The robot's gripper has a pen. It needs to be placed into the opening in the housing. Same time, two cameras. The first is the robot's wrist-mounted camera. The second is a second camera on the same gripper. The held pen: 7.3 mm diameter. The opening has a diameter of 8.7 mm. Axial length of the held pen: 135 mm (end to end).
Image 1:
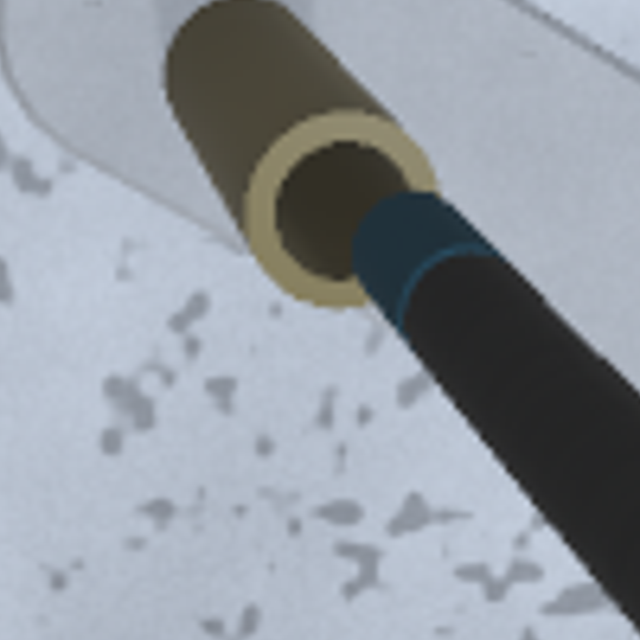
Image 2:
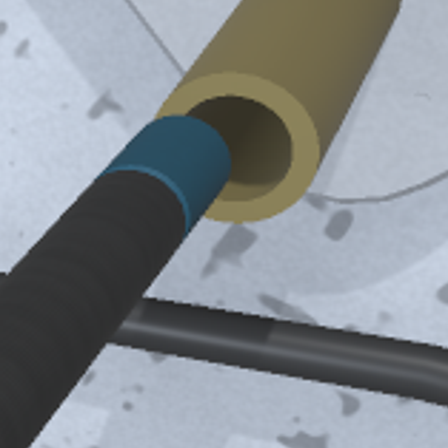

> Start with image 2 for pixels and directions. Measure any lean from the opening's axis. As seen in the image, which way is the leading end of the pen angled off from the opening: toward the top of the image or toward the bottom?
bottom
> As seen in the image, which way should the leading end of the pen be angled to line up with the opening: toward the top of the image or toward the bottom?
top
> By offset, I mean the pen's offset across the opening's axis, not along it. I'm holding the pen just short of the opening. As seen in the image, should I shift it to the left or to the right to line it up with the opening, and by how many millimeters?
To the right, 2.4 mm
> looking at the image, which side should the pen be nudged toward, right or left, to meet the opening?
right
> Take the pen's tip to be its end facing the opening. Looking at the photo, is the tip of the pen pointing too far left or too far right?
It's pointing too far right.
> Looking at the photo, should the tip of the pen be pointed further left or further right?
It should be pointed further left.
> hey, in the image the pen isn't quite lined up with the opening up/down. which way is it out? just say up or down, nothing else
up
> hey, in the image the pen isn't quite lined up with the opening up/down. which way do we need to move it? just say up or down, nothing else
down
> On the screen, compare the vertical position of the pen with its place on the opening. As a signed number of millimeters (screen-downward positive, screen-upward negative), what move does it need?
+1.2 mm
